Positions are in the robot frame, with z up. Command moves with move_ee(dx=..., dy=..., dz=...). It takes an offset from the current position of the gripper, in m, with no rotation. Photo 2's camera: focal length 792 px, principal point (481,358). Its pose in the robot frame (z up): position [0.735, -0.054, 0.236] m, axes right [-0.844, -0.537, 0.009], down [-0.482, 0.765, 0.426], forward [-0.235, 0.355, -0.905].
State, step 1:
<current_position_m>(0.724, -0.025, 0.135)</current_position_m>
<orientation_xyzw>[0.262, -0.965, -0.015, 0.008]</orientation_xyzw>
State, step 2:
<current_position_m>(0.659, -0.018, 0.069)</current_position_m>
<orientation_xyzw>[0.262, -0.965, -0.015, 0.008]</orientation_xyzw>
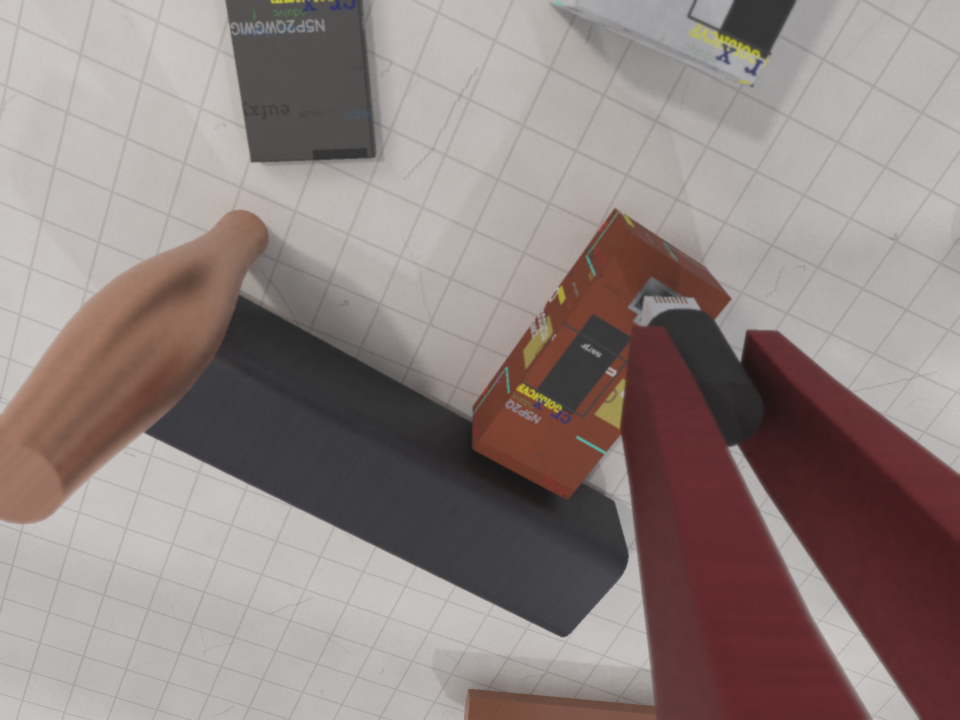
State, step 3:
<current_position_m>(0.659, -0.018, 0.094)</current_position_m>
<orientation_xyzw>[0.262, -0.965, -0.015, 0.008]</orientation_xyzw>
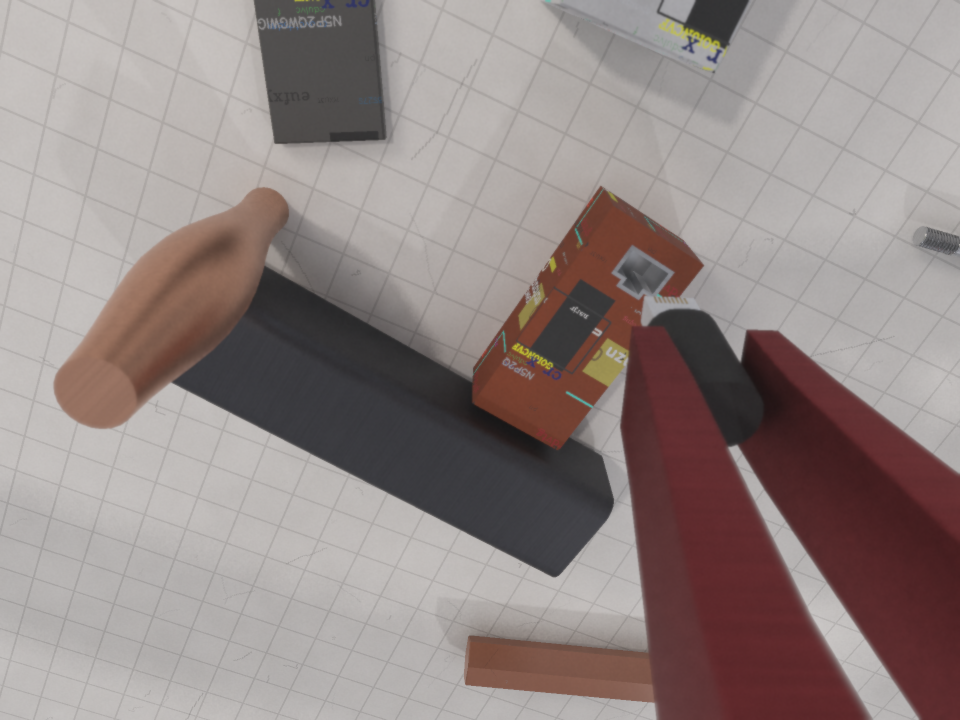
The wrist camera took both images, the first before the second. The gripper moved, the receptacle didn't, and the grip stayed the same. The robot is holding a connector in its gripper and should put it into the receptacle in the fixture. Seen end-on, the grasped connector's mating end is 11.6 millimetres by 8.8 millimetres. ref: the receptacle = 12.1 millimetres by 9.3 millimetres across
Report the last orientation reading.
[0.262, -0.965, -0.015, 0.008]
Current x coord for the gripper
0.659
